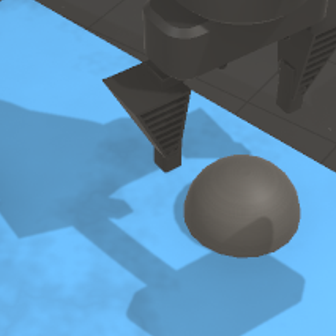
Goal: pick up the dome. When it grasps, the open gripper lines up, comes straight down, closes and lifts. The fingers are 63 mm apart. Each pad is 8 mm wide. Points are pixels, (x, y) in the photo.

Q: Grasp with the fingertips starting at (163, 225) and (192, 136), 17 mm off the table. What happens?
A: The fingers miss it, and close on air.
